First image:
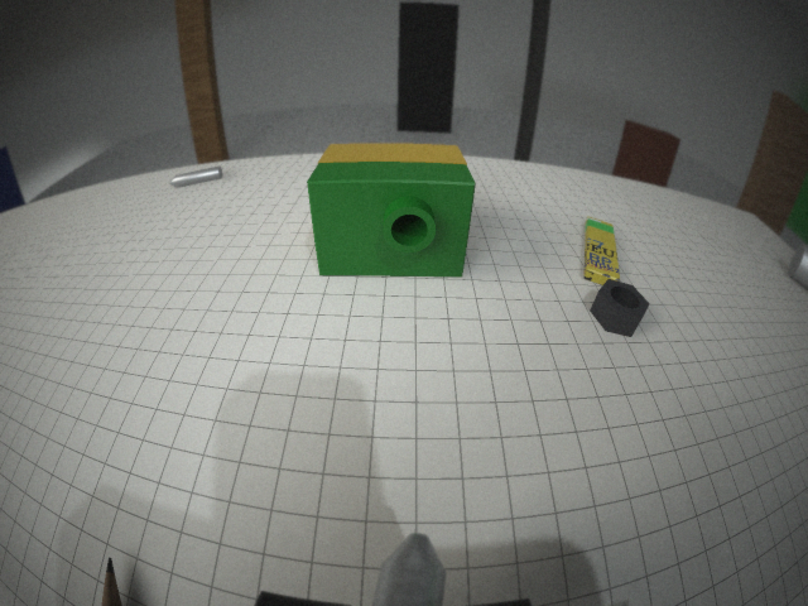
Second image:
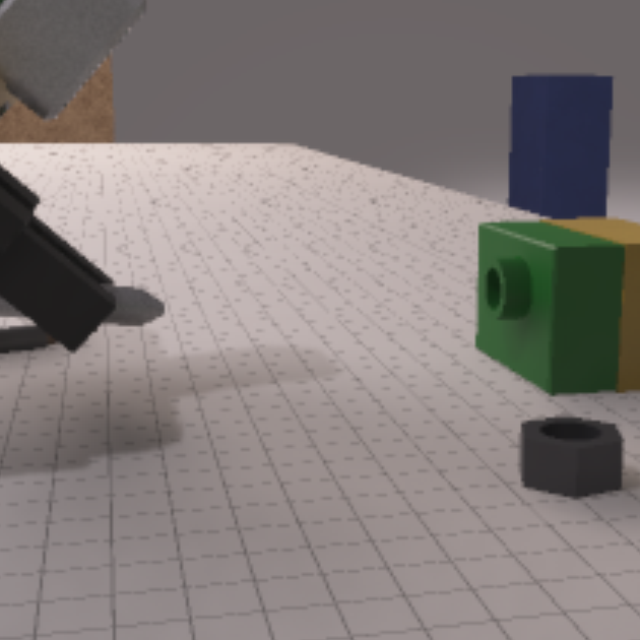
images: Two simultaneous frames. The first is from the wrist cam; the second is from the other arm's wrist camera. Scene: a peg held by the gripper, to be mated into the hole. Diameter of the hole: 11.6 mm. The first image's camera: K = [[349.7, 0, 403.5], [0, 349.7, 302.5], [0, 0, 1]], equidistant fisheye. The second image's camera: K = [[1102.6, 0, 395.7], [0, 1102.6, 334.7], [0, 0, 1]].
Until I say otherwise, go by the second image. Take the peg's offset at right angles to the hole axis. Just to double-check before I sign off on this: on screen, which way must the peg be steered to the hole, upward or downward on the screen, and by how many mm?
Upward, 1.7 mm
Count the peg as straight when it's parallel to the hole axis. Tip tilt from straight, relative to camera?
9° toward the camera.
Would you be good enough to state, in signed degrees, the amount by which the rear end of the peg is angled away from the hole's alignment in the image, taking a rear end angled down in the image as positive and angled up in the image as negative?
-7°
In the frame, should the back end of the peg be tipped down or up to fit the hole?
down
